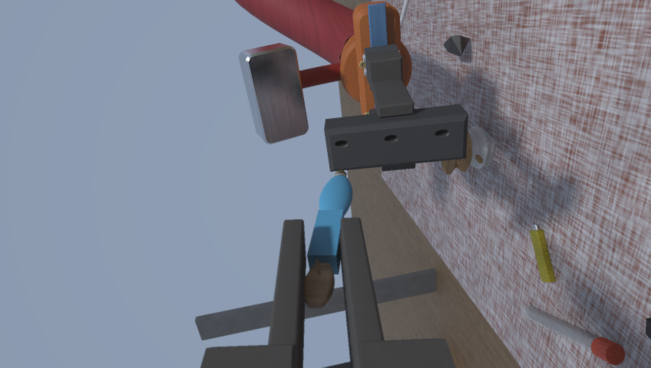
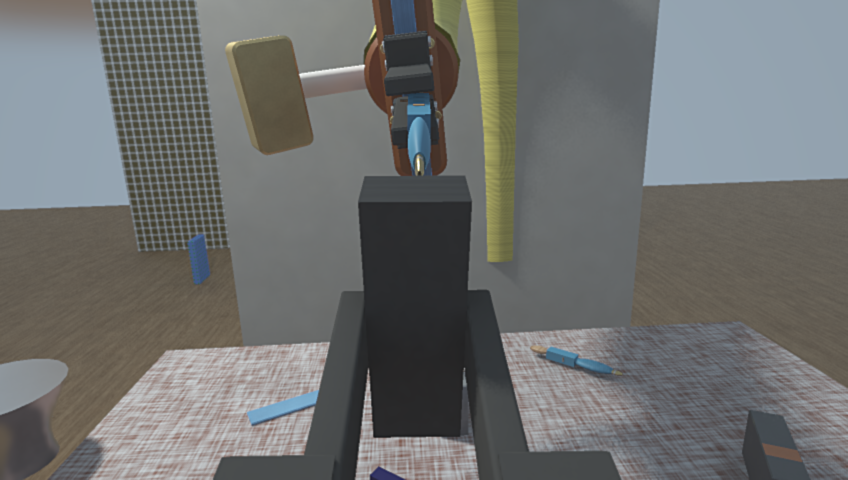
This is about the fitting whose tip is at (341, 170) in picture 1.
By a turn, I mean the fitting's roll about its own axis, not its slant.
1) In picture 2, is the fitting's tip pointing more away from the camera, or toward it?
toward
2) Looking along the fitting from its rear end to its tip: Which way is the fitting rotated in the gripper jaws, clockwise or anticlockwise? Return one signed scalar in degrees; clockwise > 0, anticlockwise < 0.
-6
